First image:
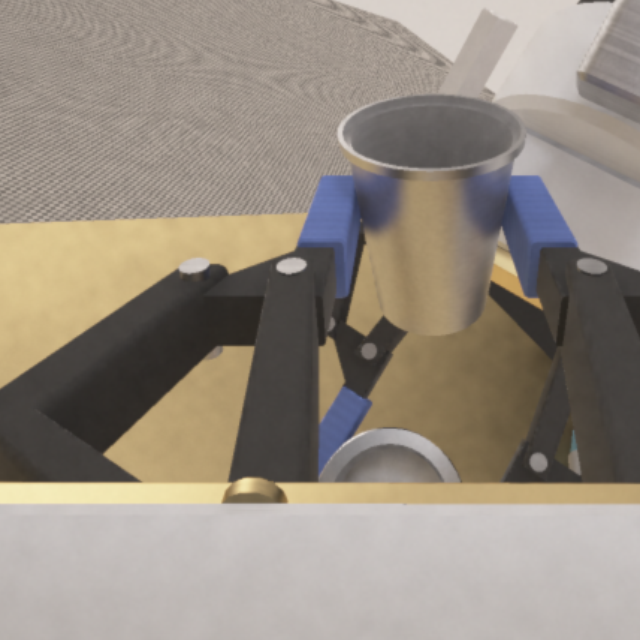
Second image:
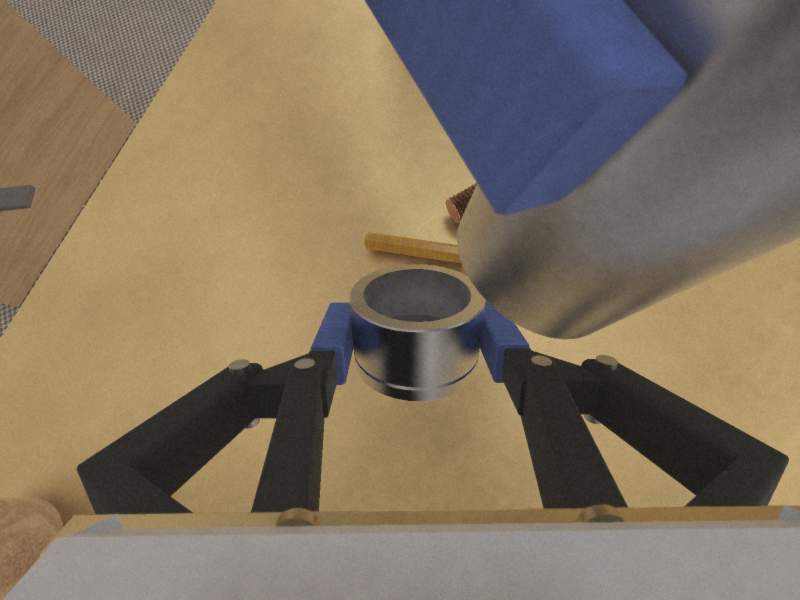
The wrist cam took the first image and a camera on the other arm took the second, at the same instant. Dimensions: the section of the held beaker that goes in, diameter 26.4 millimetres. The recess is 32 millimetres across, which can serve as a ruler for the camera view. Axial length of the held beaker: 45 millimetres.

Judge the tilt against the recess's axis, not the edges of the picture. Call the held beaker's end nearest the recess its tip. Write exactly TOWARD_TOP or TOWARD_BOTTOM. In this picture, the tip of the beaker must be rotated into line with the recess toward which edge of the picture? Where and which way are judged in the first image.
TOWARD_TOP
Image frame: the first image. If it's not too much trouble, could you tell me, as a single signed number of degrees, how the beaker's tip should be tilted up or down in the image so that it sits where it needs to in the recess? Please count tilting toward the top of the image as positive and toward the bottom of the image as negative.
+32°
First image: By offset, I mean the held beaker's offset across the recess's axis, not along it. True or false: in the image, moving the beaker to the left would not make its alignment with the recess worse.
True
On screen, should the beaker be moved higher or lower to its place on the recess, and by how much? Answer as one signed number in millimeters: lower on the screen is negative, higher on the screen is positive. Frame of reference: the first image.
-47 mm
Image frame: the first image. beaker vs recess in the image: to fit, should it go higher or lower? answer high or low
low
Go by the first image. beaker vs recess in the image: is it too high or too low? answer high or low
high
